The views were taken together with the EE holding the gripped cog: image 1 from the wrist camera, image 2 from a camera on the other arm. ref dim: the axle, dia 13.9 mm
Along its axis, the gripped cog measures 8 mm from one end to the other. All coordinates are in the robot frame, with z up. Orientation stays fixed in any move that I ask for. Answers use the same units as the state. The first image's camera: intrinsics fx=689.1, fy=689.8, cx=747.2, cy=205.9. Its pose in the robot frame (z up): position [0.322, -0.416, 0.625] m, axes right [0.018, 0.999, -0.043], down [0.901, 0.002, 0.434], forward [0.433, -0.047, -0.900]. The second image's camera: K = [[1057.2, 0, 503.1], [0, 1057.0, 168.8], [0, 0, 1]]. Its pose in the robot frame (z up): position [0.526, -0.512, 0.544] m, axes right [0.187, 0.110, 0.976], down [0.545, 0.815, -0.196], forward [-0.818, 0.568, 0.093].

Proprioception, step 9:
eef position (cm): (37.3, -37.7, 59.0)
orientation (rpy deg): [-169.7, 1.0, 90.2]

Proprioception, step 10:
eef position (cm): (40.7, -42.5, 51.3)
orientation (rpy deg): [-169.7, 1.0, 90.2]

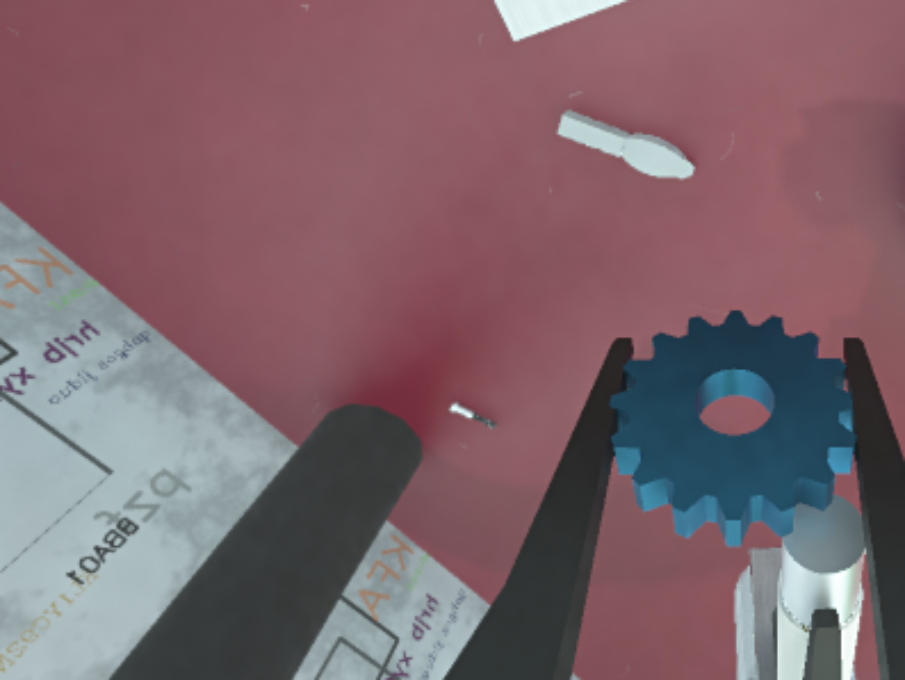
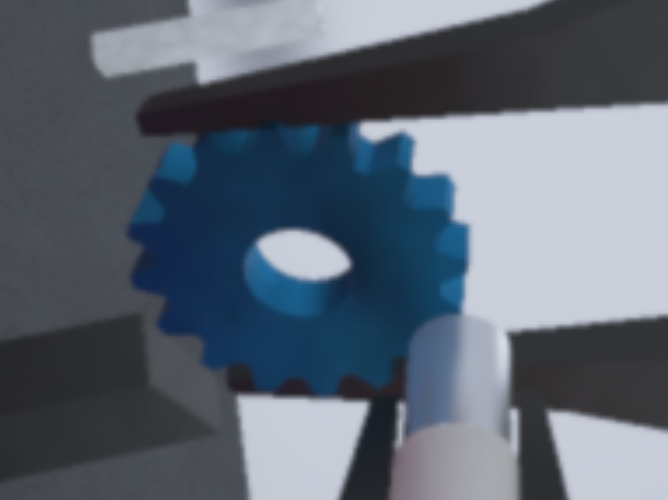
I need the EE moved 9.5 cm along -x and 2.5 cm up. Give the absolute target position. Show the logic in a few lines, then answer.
Now at (40.7, -42.5, 51.3)
Move by (-9.5, 0.0, 2.5)
x: 40.7 - 9.5 = 31.2
y: -42.5 + 0.0 = -42.5
z: 51.3 + 2.5 = 53.8
So: (31.2, -42.5, 53.8)
